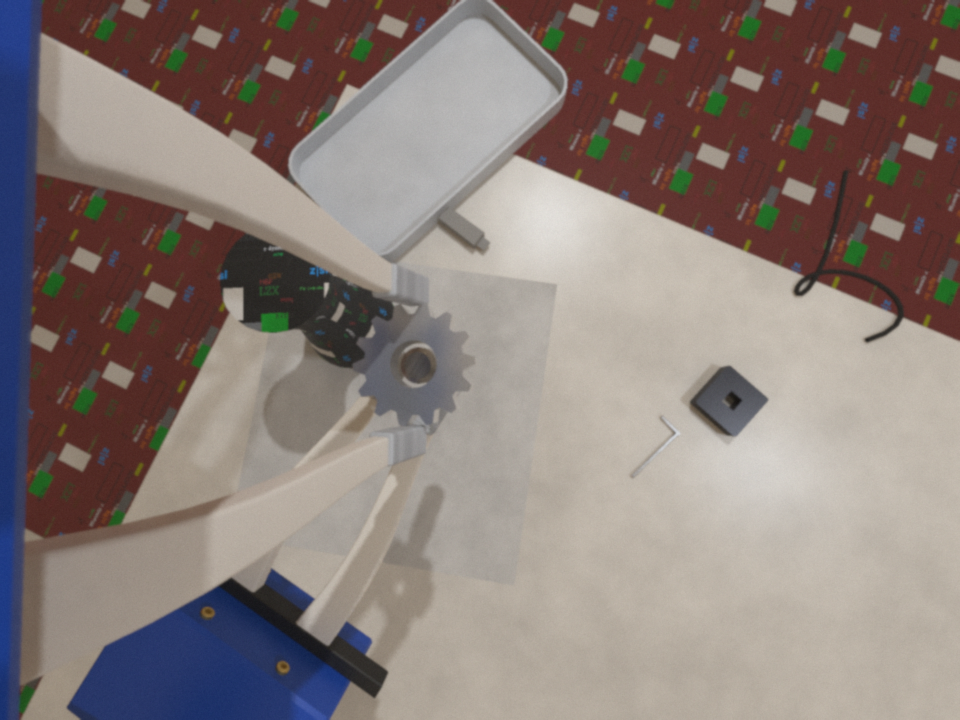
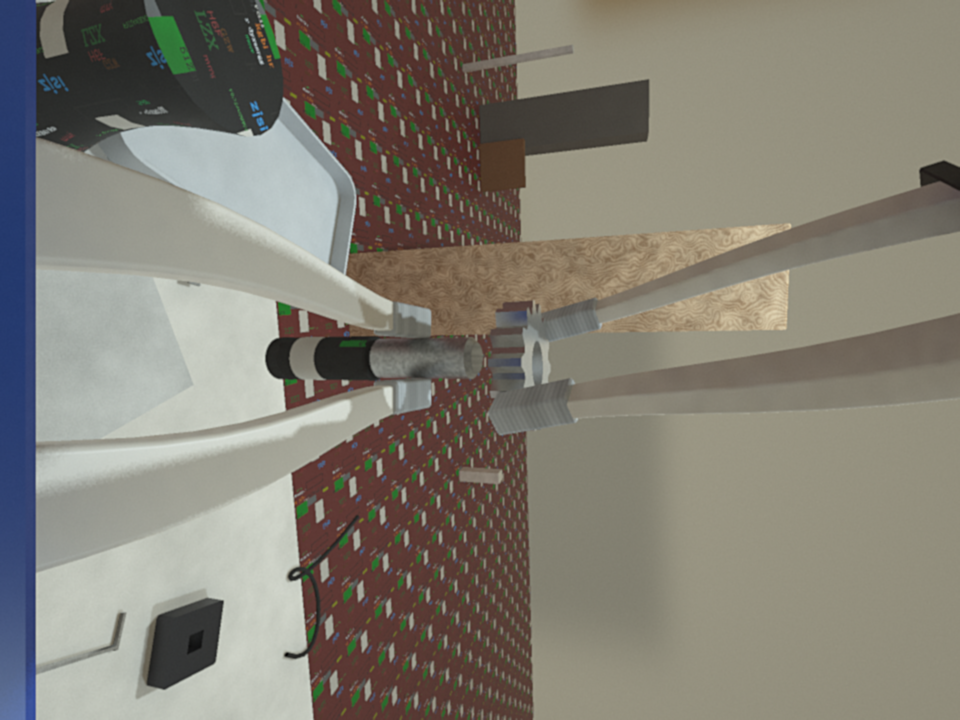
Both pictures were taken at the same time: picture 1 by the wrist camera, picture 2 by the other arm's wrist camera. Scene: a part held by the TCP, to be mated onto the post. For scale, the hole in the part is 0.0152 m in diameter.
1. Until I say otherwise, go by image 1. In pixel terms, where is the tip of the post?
(417, 365)
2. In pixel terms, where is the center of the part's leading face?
(419, 365)
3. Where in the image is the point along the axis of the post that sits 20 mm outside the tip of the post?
(403, 364)
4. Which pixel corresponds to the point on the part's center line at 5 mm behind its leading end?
(416, 364)
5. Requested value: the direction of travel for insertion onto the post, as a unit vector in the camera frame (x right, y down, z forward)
[0.09, 0.02, 1.00]
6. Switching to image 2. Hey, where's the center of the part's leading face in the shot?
(508, 366)
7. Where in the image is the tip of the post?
(477, 358)
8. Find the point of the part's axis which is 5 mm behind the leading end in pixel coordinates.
(523, 365)
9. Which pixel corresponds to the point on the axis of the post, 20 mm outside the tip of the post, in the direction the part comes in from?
(538, 358)
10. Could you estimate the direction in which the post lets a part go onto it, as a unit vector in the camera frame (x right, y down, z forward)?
[-0.93, 0.00, 0.37]
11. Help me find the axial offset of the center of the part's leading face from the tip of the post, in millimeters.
9.9 mm
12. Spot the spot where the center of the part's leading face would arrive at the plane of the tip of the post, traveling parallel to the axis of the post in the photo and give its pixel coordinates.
(478, 366)
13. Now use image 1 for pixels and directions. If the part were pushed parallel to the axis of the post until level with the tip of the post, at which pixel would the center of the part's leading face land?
(425, 365)
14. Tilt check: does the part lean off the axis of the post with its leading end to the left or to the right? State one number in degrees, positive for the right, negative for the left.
0
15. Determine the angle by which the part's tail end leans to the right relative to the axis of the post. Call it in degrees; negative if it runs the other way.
0
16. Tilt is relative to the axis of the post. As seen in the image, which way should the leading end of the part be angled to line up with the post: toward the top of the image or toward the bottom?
top
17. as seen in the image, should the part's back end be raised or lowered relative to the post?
it should be lowered.
